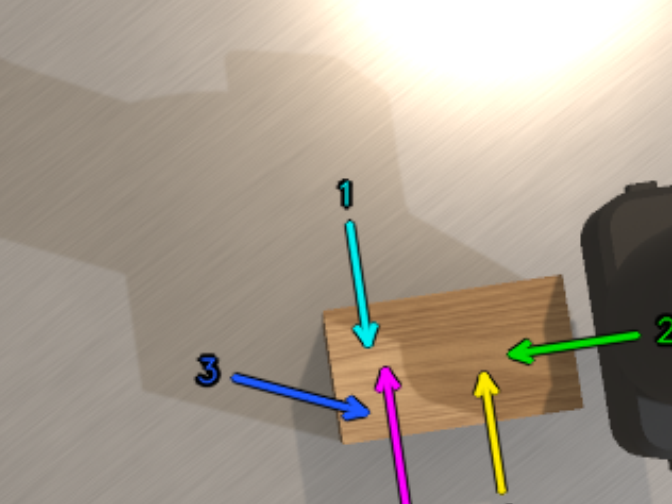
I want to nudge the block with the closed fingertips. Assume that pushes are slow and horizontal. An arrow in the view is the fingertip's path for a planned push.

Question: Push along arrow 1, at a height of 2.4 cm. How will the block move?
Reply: It slides, and turns counterclockwise by about 30° (seen from above).
